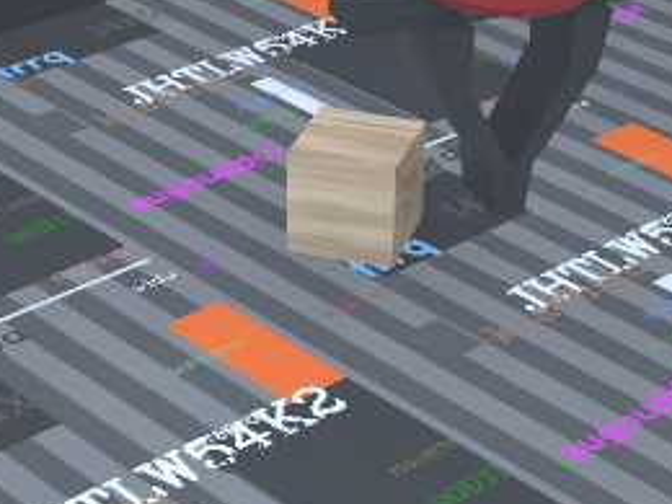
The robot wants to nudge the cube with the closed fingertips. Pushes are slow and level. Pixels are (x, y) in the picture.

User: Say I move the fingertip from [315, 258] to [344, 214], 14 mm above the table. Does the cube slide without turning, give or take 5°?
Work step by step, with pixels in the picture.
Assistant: In the picture, it goes mostly up.
The center of mass is at [356, 185]. Projected to the push's height, it's at [355, 195].
The push's line passes through the center of mass.
Pushing up, through the center of mass, slides it with almost no turn.
Answer: Yes
